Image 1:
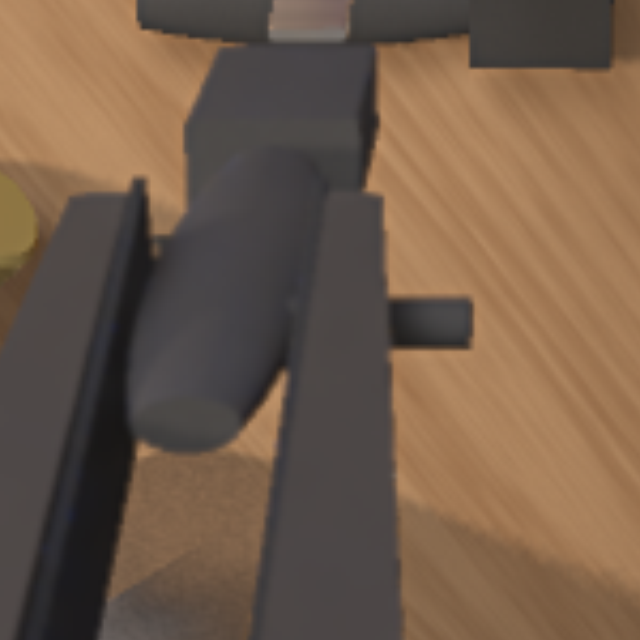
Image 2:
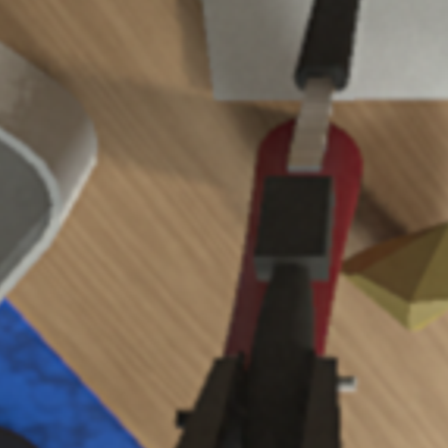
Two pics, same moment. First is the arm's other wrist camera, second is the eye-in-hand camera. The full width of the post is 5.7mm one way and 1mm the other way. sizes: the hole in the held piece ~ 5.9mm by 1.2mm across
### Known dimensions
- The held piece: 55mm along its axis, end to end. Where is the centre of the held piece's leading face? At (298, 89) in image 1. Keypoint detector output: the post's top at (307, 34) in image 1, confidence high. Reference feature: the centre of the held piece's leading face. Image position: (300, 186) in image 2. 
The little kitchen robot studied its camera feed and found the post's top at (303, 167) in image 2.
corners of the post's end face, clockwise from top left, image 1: (268, 29), (345, 28), (346, 39), (269, 40)
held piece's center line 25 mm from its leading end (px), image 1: (256, 215)
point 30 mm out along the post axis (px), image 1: (262, 322)
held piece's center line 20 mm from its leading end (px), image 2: (289, 287)
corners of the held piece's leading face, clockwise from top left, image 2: (264, 173), (332, 174), (335, 198), (268, 198)
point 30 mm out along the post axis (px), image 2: (283, 270)
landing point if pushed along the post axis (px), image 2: (304, 167)
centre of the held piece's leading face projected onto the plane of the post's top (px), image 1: (307, 35)

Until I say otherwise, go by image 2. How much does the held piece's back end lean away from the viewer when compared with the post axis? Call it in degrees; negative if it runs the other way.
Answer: 20.1

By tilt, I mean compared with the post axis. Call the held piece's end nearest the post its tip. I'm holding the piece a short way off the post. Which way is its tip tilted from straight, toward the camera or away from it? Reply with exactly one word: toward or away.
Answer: toward

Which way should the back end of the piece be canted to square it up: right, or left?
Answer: It should be canted left.

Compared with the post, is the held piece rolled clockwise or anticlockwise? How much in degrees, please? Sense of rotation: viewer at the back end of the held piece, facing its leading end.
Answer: clockwise, 0.6 degrees
